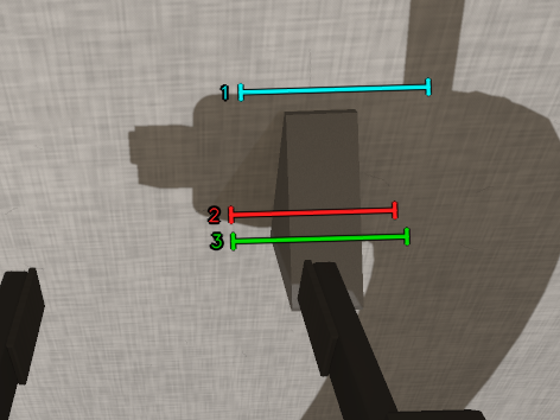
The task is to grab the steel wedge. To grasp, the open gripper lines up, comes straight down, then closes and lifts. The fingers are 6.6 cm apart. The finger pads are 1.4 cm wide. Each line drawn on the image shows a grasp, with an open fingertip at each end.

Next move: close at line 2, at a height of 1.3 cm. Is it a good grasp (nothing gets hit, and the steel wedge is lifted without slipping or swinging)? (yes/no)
yes
